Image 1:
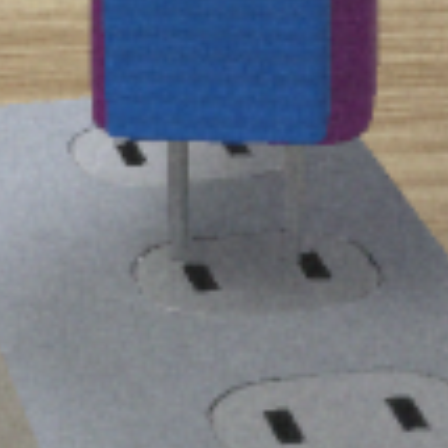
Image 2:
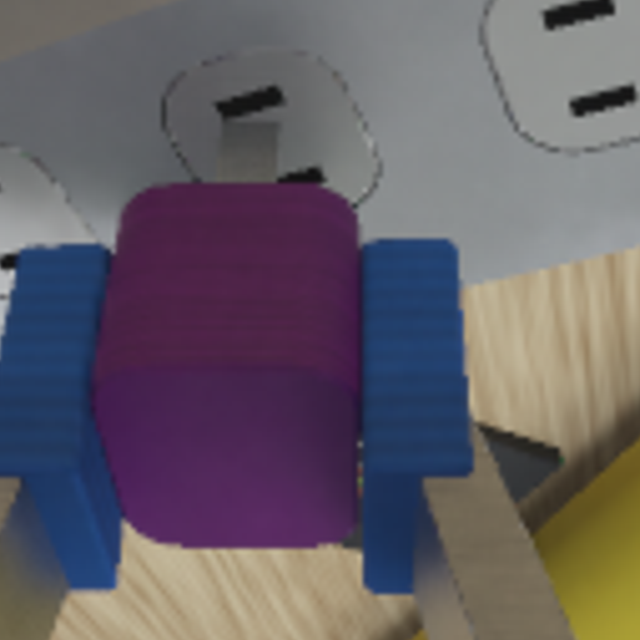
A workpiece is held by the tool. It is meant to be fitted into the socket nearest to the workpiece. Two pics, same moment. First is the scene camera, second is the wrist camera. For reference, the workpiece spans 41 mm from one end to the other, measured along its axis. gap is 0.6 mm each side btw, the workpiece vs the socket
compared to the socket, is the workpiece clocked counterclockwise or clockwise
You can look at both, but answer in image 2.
clockwise
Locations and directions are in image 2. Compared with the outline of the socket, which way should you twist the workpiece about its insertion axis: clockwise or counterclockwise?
Twist it counterclockwise.
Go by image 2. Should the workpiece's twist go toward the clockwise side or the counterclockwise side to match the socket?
counterclockwise
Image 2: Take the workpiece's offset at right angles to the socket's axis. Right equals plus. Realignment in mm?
1.8 mm
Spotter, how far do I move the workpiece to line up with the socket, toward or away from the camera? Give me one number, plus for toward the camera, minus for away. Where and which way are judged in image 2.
+2.7 mm
